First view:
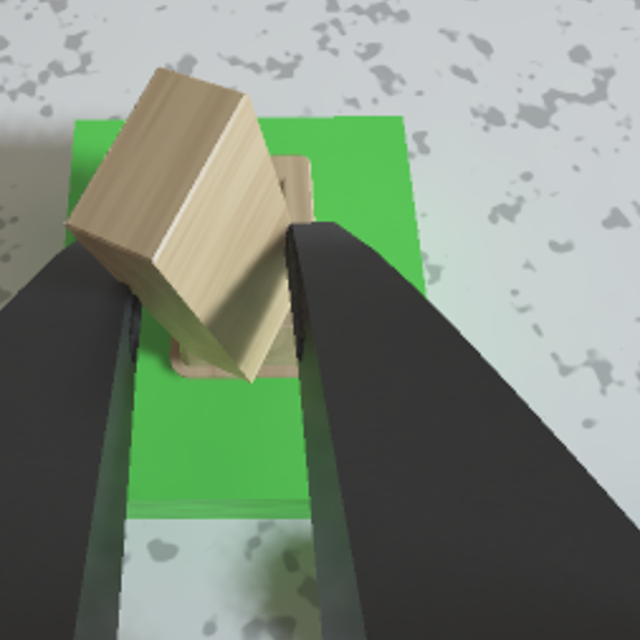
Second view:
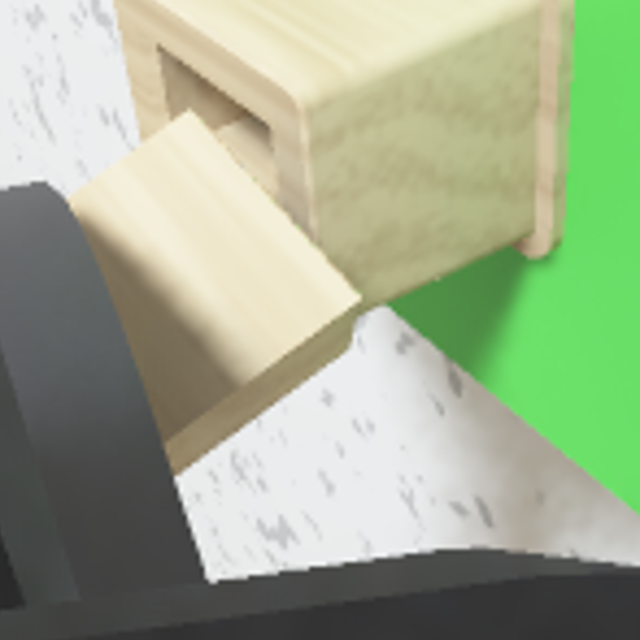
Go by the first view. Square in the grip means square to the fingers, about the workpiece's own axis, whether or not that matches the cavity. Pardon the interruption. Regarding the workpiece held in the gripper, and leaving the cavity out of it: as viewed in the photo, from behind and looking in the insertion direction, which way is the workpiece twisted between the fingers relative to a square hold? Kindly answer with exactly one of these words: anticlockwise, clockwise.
clockwise

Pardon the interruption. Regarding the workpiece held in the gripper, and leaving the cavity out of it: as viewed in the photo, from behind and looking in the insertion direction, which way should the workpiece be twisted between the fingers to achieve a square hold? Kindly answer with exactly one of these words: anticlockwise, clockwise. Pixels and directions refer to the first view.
anticlockwise

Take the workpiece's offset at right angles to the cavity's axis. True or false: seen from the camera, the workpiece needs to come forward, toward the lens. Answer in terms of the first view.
False

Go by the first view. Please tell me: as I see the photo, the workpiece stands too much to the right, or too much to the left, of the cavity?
Too much to the right

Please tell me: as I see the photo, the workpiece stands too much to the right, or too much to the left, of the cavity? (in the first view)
Too much to the right

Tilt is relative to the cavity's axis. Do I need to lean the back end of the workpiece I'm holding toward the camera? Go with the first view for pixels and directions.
No.

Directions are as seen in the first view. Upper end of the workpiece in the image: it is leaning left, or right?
left

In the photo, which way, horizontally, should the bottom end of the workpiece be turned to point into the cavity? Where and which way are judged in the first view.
Left

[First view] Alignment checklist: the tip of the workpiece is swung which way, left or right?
right

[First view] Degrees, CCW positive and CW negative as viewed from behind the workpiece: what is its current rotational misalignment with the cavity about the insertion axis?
-28.7°

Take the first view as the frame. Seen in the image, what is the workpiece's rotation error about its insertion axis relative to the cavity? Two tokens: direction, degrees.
clockwise 28.7

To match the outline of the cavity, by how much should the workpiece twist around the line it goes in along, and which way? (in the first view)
Anticlockwise, 28.7°.
